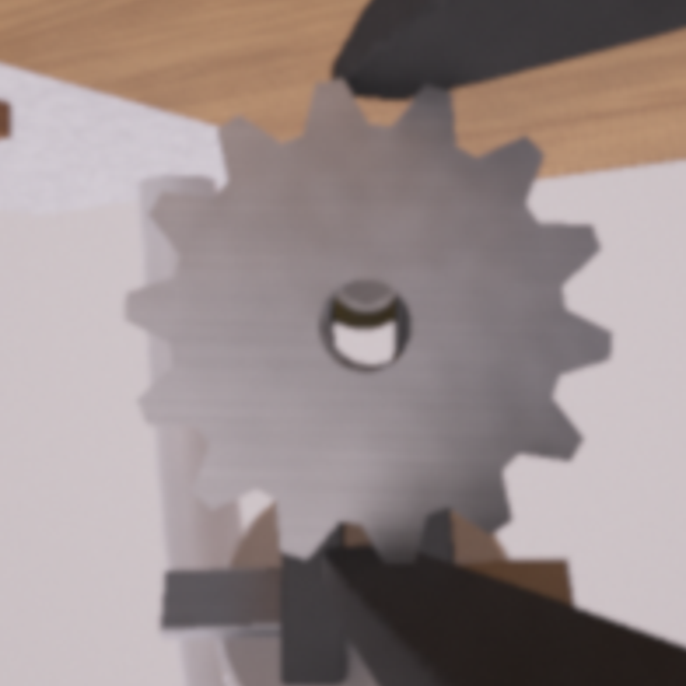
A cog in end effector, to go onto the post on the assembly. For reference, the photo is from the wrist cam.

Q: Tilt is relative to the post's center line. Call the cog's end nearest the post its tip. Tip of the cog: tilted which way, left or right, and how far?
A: 5° to the right
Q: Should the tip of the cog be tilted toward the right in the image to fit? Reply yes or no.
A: no
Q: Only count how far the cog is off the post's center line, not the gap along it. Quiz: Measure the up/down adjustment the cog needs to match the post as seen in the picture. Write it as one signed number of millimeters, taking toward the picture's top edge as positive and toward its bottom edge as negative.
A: +5.6 mm
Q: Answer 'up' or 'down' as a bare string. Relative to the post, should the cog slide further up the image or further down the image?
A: up
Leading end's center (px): [371, 320]
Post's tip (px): [366, 274]
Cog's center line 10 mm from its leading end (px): [365, 326]
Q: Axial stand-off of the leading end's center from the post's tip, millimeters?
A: Can't tell exactly when looking along the axis: roughly 4 to 19 mm. A look from the side would settle it.
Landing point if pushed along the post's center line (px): [369, 317]
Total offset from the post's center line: 5.6 mm
